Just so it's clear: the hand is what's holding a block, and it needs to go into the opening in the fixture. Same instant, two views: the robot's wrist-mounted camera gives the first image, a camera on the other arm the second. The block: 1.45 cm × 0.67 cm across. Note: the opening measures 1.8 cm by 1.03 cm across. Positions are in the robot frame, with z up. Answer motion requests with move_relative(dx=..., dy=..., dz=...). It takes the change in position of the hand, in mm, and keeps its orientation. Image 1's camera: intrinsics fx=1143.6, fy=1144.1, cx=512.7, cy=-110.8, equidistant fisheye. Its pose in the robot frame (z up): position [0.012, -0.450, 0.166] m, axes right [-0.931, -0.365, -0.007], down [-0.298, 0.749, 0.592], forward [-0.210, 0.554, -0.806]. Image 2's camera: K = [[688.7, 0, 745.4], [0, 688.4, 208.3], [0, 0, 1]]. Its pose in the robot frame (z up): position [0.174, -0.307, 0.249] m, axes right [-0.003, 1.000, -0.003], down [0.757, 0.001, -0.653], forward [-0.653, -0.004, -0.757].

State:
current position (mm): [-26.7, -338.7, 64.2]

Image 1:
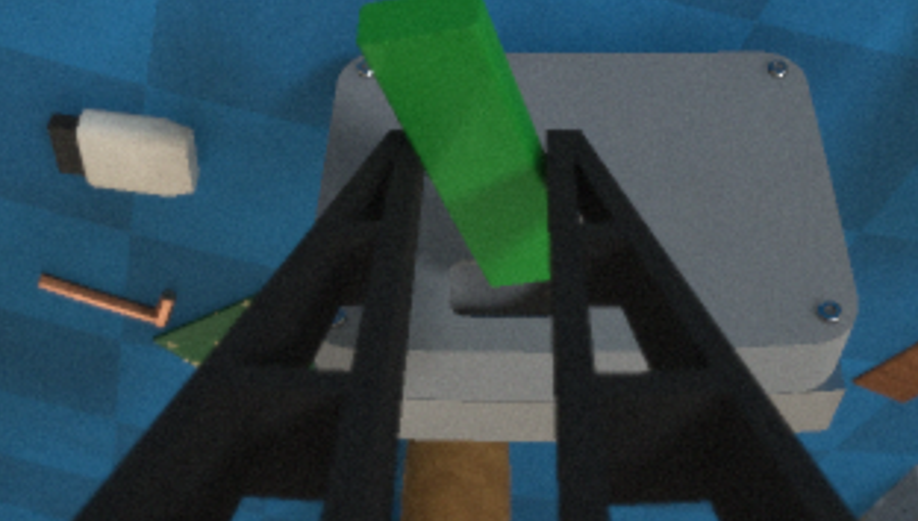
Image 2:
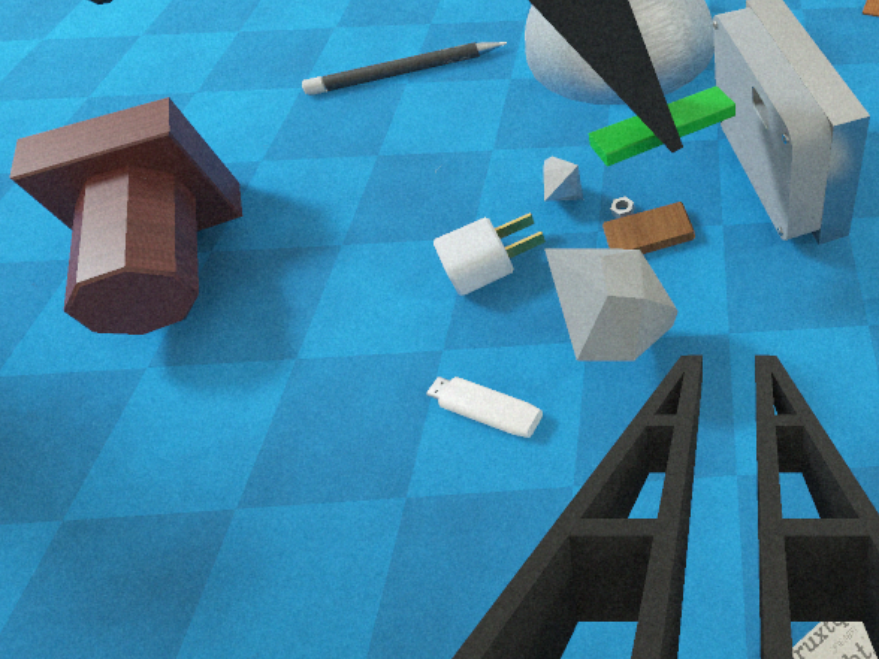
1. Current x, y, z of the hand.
[-26.7, -338.7, 64.2]
